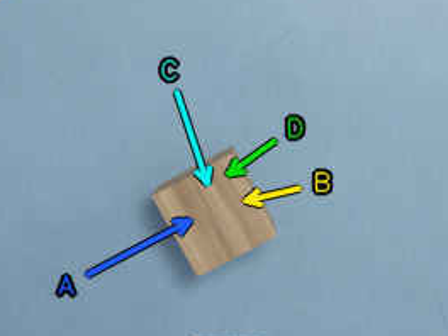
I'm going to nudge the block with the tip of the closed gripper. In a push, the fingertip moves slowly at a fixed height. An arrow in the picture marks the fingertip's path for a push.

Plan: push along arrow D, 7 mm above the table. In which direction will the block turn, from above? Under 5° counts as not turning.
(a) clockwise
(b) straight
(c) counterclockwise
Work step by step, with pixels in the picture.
The push goes from (274, 141) to (228, 174).
In the picture, it goes mostly left.
The center of mass is at (215, 209).
The push's line passes above the center of mass.
Pushing left, above the center of mass, turns it counterclockwise.
Answer: c
